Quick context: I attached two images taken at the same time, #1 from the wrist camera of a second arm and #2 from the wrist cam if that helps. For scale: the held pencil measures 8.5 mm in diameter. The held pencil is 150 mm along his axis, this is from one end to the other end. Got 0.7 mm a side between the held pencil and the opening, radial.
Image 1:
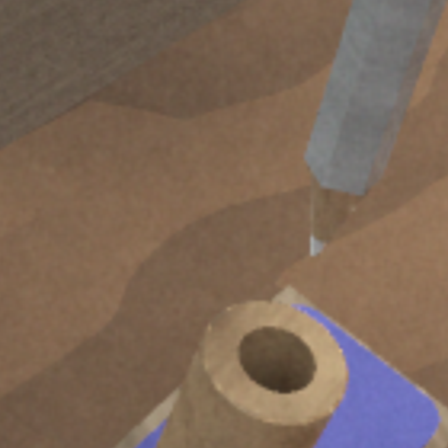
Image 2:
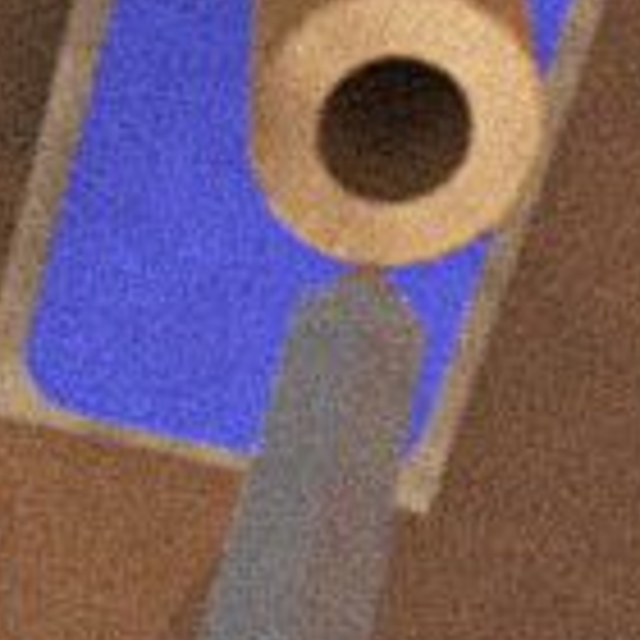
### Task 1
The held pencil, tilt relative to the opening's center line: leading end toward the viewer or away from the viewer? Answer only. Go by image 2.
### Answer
Away
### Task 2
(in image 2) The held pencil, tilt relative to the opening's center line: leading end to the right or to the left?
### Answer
Right
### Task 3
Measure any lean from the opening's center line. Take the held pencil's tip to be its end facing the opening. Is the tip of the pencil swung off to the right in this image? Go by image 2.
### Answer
Yes.
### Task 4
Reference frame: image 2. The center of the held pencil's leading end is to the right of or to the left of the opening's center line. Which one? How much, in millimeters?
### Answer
Left, 1.7 mm
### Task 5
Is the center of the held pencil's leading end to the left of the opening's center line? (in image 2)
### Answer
Yes
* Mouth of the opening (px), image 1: (277, 359)
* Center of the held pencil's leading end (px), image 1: (314, 253)
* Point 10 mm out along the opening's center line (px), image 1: (302, 310)
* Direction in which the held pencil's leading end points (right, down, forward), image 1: [-0.30, 0.60, 0.74]
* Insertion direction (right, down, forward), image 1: [-0.38, 0.53, 0.76]
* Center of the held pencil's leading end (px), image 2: (371, 261)
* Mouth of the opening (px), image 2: (394, 130)
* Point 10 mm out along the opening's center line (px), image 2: (397, 190)
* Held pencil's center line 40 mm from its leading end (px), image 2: (304, 548)
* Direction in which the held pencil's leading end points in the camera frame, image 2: [0.24, -0.52, 0.82]
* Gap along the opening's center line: 19.8 mm
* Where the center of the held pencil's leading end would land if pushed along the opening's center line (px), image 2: (366, 137)
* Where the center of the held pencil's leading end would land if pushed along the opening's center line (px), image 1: (263, 355)
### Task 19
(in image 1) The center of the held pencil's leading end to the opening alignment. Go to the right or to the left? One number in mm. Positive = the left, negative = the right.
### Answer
-1.7
